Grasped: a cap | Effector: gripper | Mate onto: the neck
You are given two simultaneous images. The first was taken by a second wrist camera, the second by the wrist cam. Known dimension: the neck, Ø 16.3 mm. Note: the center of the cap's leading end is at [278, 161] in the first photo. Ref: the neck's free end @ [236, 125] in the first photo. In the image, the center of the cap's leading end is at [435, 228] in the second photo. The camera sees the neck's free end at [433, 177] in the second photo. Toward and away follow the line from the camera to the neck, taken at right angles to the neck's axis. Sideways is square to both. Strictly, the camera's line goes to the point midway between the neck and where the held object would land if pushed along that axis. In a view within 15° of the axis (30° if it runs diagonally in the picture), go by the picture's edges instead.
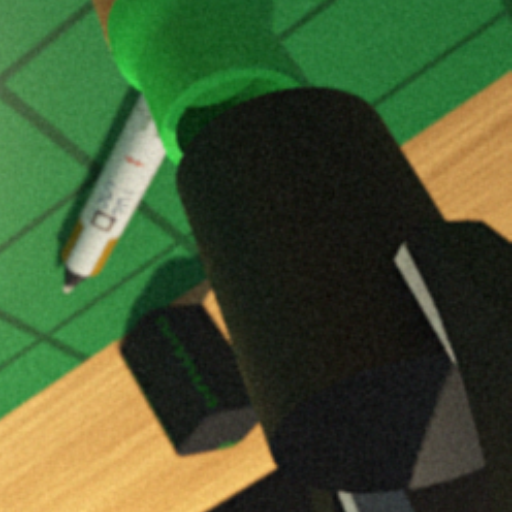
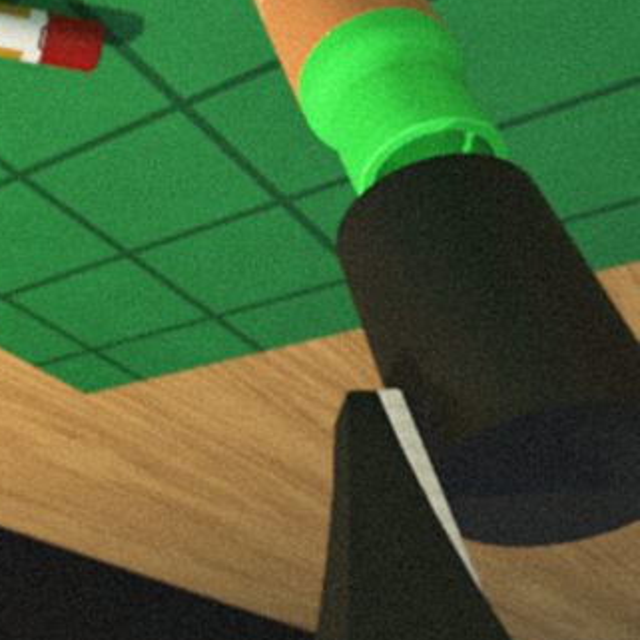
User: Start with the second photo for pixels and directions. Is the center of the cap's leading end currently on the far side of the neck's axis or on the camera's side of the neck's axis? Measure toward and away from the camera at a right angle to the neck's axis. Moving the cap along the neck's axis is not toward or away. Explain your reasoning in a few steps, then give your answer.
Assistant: The second photo: leading end at [435, 228], neck at [433, 177]
The first photo: leading end at [278, 161], neck at [236, 125]
Let g be the gap along the axis, d the offset away from the second photo's camera, and s the offset to the right in the second photo
s ≈ -2.4 mm
In the second photo it looks 5.1 mm out along the axis: 0.71 g + 0.7 d + 0.01 s = 5.1
In the first photo it looks 2.2 mm across the axis (right is positive): 1.0 d - 0.09 s = 2.2
Solving: g = 5.3 mm, d = 2.0 mm
Answer: far side
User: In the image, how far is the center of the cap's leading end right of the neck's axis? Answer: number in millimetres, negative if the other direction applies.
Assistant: -2.4
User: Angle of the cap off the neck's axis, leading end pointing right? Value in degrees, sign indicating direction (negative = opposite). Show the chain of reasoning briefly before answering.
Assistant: Leading end at [435, 228]
30 mm back along its center line: [550, 462]
If it were straight, that would be at [561, 462]
The difference has a component of 9.9 px left
At about 12.66 px/mm, that's 9.9 / 12.66 = 0.8 mm
Its tail end leans asin(0.8 / 30) = 2° that way, so its leading end points right
Answer: 2
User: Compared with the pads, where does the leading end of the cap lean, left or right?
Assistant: right
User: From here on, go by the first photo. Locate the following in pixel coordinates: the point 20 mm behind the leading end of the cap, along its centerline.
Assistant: [351, 313]
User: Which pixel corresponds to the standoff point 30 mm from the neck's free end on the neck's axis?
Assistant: [343, 347]
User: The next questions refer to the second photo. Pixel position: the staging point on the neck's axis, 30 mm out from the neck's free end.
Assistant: [555, 391]
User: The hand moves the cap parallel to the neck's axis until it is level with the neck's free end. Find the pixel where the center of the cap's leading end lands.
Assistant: [419, 197]
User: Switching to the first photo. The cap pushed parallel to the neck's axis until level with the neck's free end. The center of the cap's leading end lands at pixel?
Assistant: [261, 130]
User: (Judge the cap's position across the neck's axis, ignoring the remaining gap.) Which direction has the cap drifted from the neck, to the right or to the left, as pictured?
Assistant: It has drifted to the right.
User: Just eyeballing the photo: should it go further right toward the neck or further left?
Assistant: It should go further left.
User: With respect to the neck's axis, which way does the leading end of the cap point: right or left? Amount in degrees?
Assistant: 1° right
